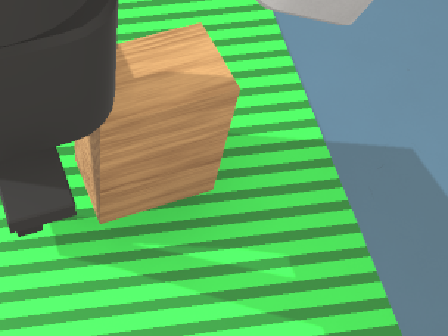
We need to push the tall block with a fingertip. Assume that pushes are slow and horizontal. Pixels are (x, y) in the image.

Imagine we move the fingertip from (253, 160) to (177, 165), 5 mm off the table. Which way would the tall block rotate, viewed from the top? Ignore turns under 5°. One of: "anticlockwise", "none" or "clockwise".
none
